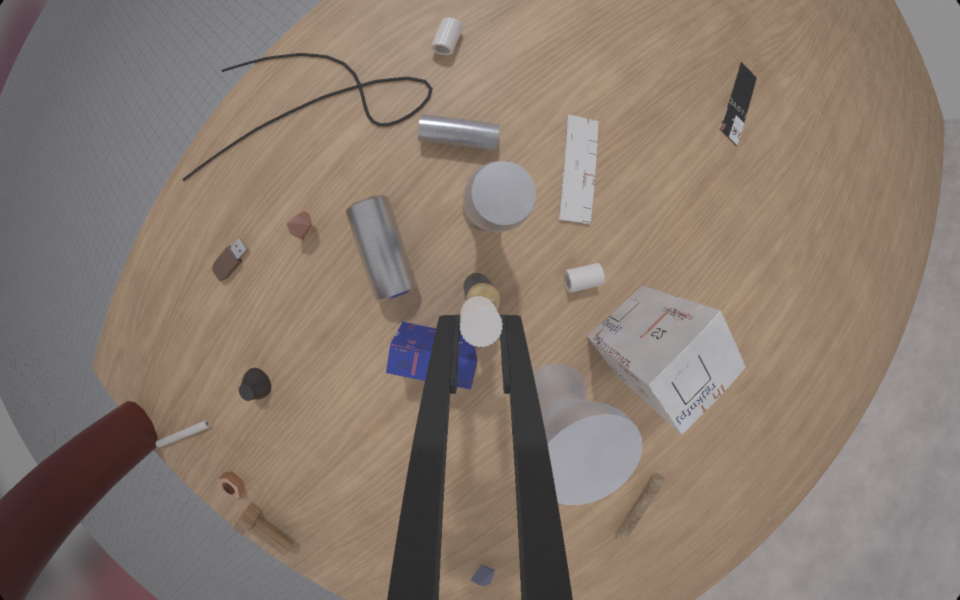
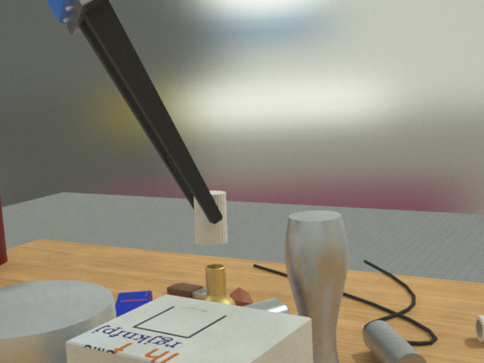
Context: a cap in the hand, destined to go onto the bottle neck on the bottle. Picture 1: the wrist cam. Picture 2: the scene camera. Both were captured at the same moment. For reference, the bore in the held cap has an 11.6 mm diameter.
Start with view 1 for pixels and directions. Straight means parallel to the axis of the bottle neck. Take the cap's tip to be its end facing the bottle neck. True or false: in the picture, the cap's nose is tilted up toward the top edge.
False

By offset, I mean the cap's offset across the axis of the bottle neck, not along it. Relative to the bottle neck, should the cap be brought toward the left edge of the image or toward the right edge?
It should be brought toward the right edge.

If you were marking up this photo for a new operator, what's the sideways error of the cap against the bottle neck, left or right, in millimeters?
Left, 5.1 mm
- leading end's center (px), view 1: (478,313)
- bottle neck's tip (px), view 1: (487,308)
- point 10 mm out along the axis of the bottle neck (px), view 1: (489,312)
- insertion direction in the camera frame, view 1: [-0.08, -0.18, 0.98]
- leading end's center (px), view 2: (211,242)
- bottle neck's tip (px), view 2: (215,266)
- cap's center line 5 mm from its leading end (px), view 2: (211,232)
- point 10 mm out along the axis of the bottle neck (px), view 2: (214,247)
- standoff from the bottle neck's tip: 11.8 mm
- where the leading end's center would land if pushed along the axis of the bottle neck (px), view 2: (212,263)
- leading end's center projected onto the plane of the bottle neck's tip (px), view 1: (476,308)
